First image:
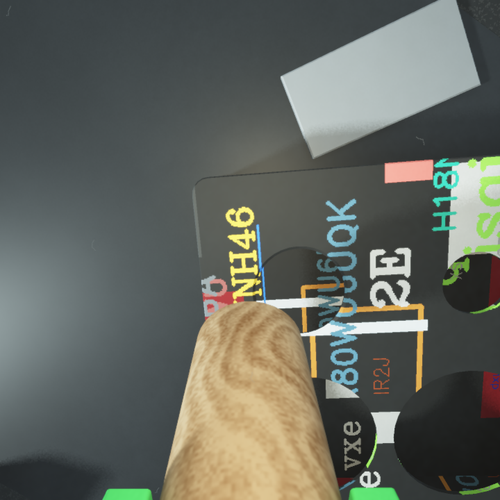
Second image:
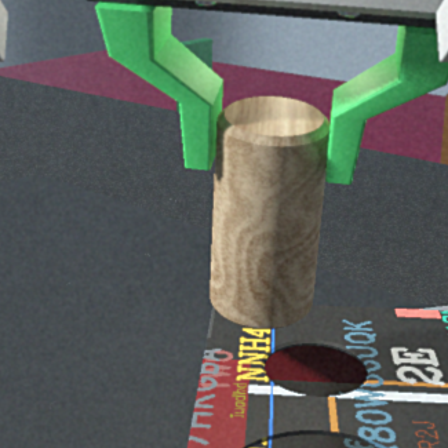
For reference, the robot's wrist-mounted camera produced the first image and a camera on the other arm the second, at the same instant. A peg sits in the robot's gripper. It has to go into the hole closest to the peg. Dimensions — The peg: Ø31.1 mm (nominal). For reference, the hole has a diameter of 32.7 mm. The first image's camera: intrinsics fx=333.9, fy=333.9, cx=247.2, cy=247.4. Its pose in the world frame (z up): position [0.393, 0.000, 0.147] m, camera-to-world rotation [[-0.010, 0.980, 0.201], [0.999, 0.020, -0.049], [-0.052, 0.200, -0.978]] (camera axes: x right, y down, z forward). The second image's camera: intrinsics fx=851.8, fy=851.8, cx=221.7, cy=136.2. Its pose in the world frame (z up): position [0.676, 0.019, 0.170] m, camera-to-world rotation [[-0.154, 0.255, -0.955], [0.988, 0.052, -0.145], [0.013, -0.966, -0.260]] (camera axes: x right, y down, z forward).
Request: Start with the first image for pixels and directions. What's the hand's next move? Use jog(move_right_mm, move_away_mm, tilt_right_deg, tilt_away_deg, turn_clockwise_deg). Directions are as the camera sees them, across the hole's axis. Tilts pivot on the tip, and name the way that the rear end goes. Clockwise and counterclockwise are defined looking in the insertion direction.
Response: jog(17.9, -5.9, -2, -10, 0)
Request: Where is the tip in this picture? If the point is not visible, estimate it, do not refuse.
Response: x=249, y=343
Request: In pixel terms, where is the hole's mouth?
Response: x=299, y=292
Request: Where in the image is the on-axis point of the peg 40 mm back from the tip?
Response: x=250, y=476
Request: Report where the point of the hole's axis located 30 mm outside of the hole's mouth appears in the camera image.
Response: x=310, y=328
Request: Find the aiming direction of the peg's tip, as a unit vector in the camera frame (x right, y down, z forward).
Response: [0.00, -0.36, 0.93]
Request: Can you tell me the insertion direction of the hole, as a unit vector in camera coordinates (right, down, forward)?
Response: [0.05, -0.20, 0.98]
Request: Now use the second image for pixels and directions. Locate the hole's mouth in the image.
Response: x=315, y=366
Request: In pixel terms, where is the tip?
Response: x=261, y=301
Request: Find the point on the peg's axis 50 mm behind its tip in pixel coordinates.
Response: x=271, y=153
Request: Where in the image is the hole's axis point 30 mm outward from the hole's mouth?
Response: x=319, y=278
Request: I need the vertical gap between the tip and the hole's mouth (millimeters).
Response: 24.6 mm
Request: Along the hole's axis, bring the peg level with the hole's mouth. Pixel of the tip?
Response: x=259, y=374
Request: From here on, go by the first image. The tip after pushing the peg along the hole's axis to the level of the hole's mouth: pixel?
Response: x=252, y=311
